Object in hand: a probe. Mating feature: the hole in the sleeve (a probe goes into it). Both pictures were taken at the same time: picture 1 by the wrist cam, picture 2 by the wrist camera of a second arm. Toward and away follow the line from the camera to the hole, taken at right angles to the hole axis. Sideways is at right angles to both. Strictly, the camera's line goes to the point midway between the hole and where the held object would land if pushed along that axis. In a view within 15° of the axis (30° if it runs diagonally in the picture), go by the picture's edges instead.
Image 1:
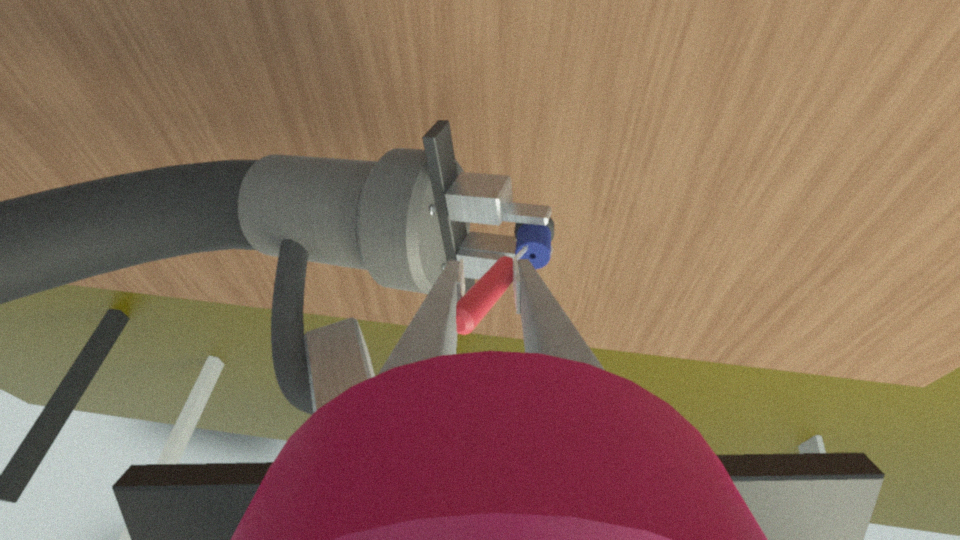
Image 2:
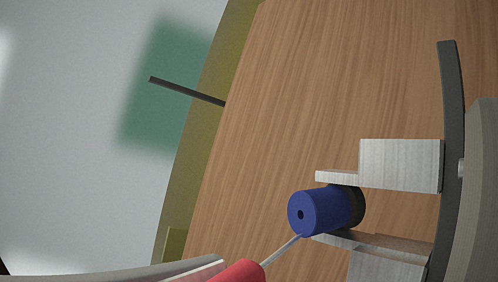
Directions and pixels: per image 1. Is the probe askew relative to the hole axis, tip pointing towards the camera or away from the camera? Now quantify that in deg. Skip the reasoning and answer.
Away, 12°

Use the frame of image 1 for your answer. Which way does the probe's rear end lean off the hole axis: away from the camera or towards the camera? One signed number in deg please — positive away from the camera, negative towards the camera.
-12

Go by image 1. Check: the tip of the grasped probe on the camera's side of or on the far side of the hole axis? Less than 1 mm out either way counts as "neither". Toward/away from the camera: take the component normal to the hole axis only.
Camera's side

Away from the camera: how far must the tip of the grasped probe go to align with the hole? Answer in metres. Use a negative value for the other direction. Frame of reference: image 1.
+0.0056
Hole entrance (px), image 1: [532, 256]
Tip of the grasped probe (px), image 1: [527, 245]
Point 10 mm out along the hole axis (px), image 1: [531, 270]
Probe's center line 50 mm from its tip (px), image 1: [479, 299]
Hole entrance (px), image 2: [300, 214]
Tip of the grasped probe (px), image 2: [302, 233]
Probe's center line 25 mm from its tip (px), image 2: [246, 277]
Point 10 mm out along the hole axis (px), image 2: [274, 219]
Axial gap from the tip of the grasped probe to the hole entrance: 0.0002 m
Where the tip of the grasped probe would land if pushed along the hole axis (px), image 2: [303, 233]
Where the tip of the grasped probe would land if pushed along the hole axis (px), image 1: [527, 245]
